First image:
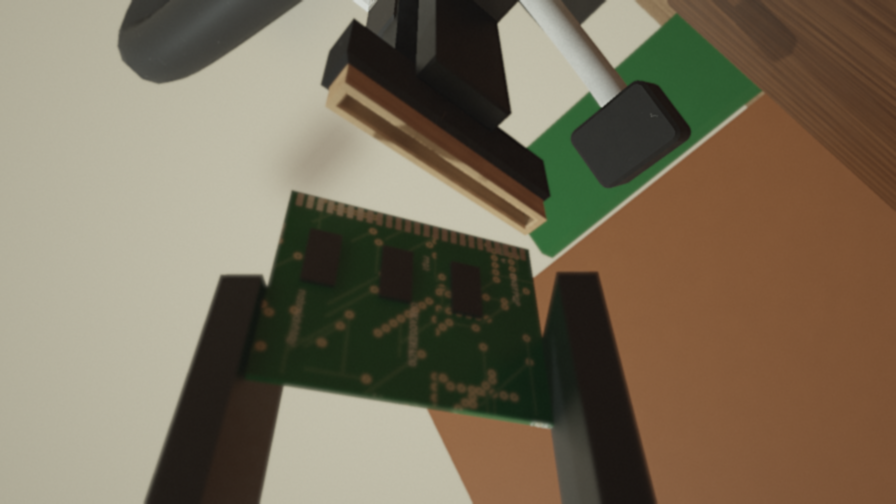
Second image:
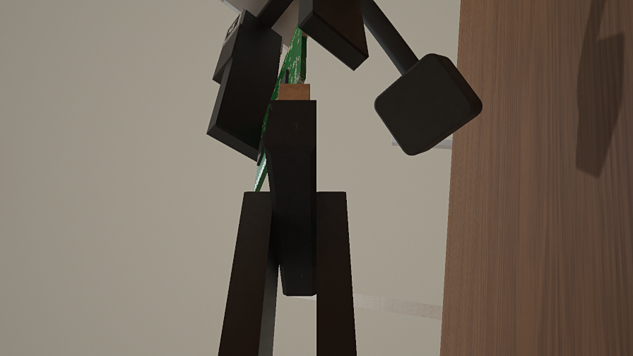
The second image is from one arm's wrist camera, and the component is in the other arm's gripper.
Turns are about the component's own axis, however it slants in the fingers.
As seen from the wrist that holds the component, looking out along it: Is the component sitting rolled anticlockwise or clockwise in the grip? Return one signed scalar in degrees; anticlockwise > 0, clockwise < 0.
-20
